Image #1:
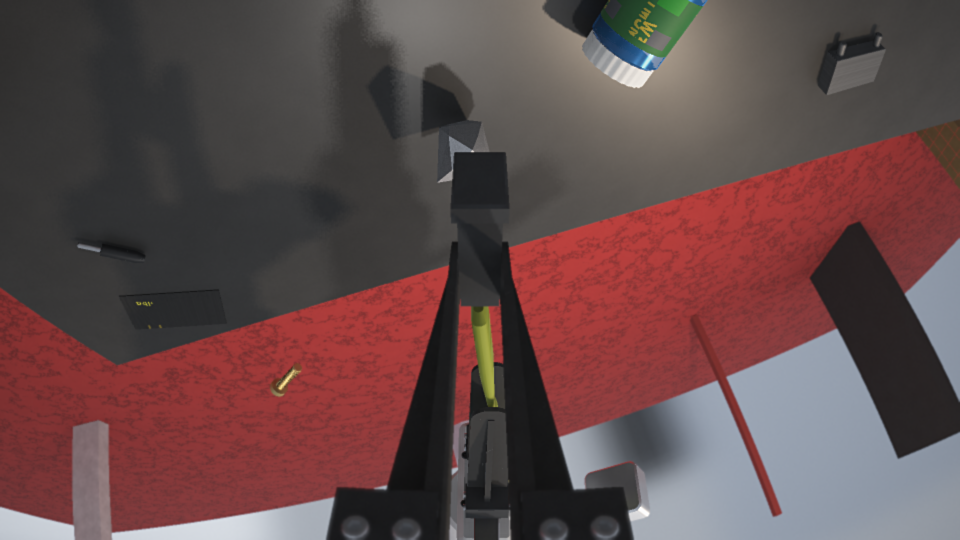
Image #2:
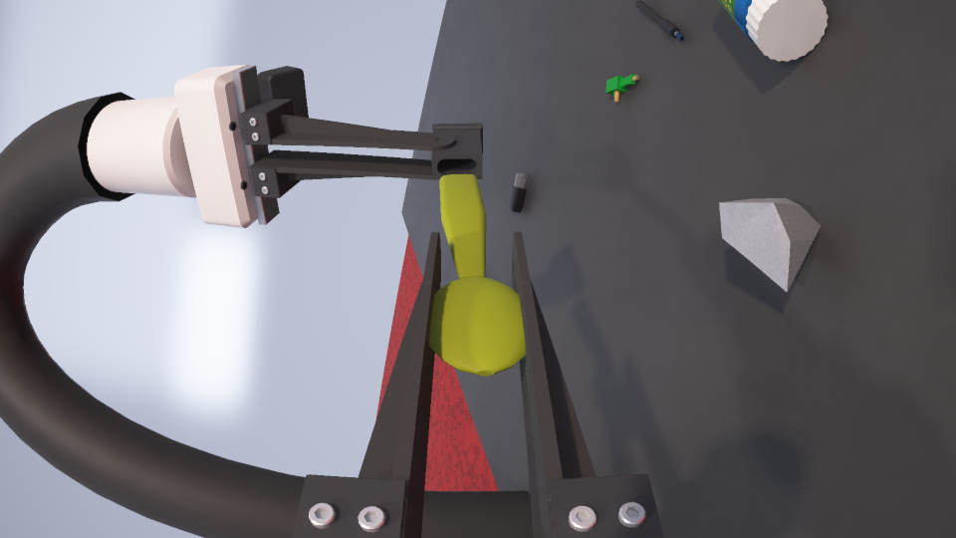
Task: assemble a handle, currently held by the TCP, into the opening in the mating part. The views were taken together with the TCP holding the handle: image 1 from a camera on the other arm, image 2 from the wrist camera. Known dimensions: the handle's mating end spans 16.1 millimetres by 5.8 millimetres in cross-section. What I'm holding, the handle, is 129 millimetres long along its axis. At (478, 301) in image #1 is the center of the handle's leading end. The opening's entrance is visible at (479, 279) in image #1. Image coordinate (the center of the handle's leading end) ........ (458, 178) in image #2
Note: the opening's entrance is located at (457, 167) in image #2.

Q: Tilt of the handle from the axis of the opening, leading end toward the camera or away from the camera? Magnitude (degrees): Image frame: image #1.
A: 3° toward

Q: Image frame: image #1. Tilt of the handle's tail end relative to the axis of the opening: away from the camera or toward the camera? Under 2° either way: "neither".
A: Away

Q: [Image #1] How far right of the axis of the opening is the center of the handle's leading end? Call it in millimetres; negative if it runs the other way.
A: -1

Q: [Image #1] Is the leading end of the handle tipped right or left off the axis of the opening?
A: Left

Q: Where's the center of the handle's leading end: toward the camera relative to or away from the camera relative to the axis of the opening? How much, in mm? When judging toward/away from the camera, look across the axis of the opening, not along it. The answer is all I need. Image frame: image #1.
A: 1 mm away
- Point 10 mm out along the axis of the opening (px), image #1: (479, 299)
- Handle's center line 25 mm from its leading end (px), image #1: (483, 339)
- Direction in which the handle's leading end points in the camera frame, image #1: [-0.07, -0.64, -0.77]
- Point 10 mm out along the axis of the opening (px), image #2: (456, 175)
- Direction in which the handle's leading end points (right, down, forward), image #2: [-0.08, -0.48, 0.87]
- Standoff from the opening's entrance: 12 mm
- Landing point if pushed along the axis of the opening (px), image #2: (458, 168)
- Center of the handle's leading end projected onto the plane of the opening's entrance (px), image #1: (478, 278)
